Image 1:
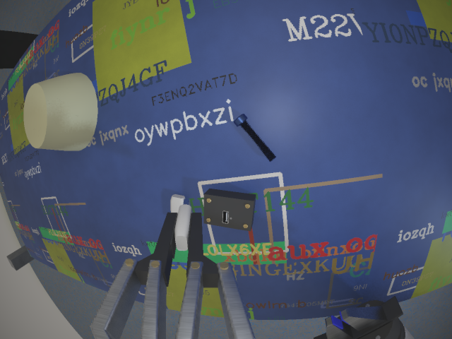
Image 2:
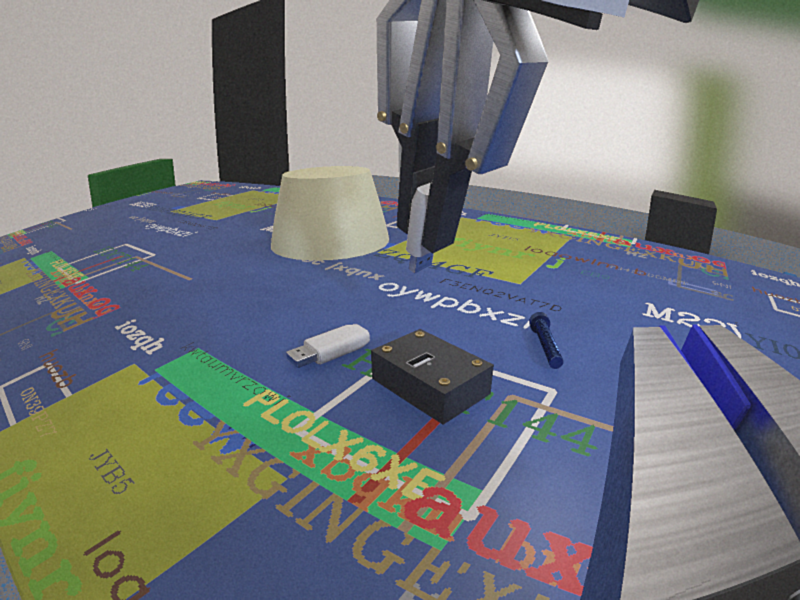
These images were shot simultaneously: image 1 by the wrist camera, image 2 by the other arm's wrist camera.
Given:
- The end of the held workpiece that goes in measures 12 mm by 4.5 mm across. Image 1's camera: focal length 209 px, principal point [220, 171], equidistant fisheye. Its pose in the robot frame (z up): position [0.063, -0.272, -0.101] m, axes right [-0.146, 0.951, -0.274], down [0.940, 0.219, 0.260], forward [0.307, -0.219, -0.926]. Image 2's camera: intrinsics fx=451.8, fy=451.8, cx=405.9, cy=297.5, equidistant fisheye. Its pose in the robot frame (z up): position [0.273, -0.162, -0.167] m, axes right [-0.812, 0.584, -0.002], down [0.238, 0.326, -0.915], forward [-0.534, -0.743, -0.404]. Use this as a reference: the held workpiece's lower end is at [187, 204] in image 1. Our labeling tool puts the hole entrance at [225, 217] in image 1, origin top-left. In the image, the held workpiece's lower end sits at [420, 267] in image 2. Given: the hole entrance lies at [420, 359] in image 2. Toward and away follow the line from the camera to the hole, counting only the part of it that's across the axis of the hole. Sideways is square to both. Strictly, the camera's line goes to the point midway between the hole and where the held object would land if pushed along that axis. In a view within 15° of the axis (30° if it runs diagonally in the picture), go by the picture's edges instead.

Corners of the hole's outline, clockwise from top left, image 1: [223, 211], [228, 211], [227, 223], [222, 222]
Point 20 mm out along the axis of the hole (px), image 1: [219, 227]
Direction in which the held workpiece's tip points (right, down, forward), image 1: [-0.05, -0.43, 0.90]
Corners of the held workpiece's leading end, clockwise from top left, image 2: [408, 269], [425, 260], [432, 265], [414, 274]
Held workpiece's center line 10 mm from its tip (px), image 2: [422, 251]
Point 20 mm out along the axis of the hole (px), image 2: [421, 320]
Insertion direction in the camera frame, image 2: [0.00, 0.91, 0.40]
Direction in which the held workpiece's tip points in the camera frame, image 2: [-0.10, 0.72, 0.69]
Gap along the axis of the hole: 32.3 mm
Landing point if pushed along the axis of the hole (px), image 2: [419, 325]
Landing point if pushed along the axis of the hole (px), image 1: [201, 191]
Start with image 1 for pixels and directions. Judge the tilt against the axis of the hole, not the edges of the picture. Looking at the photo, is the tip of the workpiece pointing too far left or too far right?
It's pointing too far left.
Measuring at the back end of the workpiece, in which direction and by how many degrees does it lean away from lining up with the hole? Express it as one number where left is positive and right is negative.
-21°
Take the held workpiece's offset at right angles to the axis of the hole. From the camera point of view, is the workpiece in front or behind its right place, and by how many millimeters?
In front, 6.7 mm
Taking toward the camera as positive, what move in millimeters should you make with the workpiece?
-6.7 mm
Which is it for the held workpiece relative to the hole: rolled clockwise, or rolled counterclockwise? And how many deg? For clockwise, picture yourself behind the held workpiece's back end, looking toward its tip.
0°
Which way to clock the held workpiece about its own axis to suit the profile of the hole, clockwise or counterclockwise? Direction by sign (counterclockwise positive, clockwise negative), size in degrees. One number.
0
